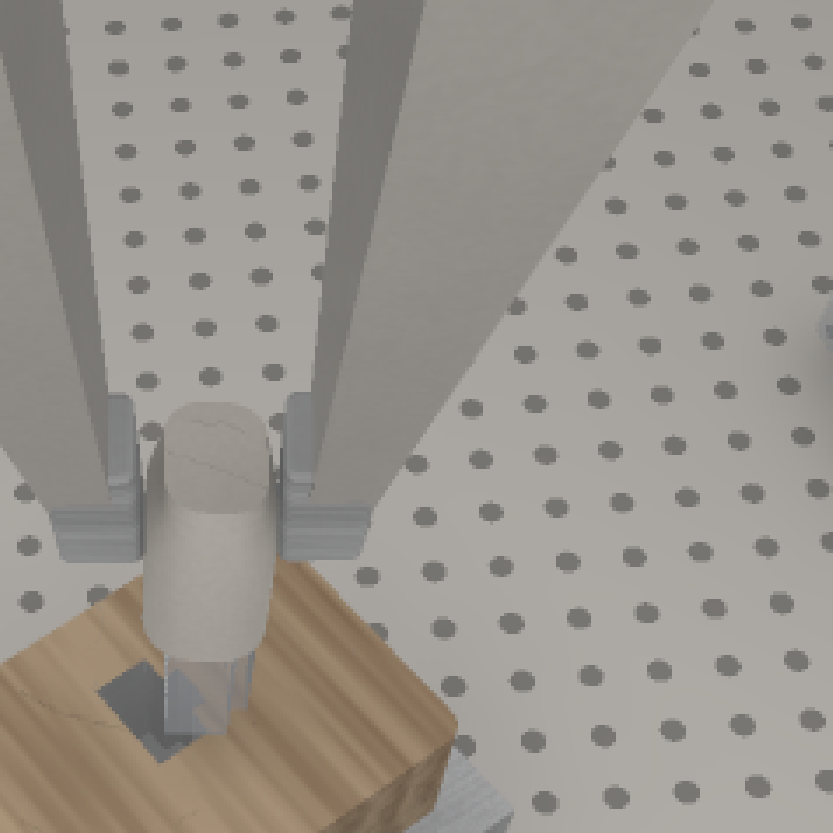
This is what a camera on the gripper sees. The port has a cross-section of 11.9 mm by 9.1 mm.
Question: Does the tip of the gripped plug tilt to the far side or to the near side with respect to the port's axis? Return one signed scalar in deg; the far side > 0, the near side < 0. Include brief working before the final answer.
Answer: If it were straight, the gripped plug would be seen about 34° from end-on
It's seen about 37° from end-on
Its top leans 37 - 34 = 3° to the far side, so its tip points to the near side
Answer: -3

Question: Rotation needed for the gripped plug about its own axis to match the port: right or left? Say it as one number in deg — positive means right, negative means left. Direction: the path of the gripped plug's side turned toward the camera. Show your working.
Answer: Across its tip, its midline runs from [154, 688] to [236, 691]
Matched to the port, that would run from [162, 709] to [227, 670]
So it's rolled about 37° left
Answer: 37

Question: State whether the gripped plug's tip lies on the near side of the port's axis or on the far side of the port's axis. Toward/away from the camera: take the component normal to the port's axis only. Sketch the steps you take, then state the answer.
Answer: Tip at [195, 690], port at [152, 710]
Gap along the axis ≈ 4.9 mm
Pushed straight in, it lands at [195, 715]
Its miss has a component of 6.2 px to the near side
Scale that way ≈ 7.8 px/mm
Offset = 6.2 / 7.8 = 0.8 mm
Answer: Near side

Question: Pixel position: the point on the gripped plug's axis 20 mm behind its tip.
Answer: [207, 559]

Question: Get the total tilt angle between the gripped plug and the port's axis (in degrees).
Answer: 5
